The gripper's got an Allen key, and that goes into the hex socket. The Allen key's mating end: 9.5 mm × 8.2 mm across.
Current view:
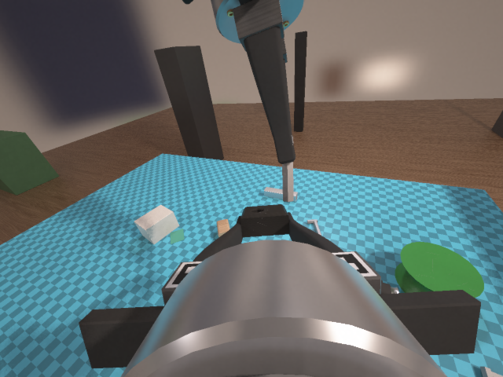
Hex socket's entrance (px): (257, 210)
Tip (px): (288, 201)
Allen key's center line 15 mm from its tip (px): (288, 182)
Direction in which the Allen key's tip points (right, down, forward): [0.05, 0.98, 0.18]
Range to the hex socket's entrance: 14.6 cm
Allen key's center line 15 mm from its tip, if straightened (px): (287, 182)
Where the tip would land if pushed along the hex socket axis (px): (288, 203)

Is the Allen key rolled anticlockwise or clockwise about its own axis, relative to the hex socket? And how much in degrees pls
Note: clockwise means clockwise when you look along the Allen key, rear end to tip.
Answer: Unclear from this view: probably between 16° clockwise and 23° anticlockwise. A closer look or another angle would help.

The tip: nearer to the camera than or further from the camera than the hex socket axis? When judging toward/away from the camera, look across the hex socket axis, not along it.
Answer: Further
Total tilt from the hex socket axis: 2°
